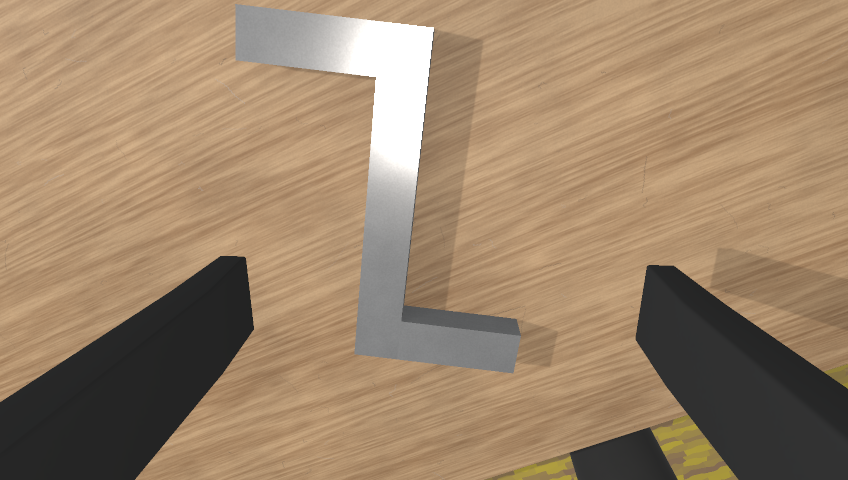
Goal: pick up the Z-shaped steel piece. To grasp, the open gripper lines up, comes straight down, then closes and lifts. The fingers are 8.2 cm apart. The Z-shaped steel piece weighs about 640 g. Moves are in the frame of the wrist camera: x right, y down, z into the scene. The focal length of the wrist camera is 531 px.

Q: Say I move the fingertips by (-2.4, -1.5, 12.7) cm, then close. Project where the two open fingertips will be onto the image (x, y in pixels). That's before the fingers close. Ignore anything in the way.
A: (289, 232) and (471, 236)

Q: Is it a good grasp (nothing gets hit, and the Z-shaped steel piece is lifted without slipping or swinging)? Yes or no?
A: Yes

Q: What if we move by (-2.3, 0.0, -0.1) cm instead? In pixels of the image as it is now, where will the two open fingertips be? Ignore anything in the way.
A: (140, 294) and (530, 304)

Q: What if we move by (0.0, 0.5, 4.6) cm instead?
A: (300, 295) and (576, 301)
